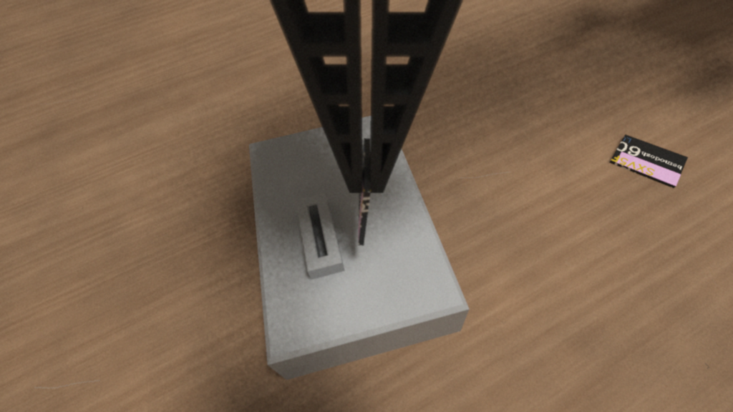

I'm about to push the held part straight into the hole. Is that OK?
No. Tilt the held part's upper end 9 degrees left, pivoting on its bottom. Turn it 14 degrees counterclockwise, as seen from its upper end. Move the held part 18 mm left and 6 mm to the far side. Then slide it straight in.
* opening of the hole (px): (317,228)
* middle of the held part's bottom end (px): (361,219)
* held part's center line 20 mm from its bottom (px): (364,186)
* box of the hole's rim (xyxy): [307, 203, 327, 257]
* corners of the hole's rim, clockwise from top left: (307,205), (316,203), (327,254), (317,257)
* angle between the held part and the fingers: 5 degrees
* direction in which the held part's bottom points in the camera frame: [-0.07, 0.60, 0.79]
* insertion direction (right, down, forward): [0.08, 0.58, 0.81]
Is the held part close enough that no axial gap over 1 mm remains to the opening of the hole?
no
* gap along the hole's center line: 7 mm
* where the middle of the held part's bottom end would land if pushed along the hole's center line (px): (362,228)
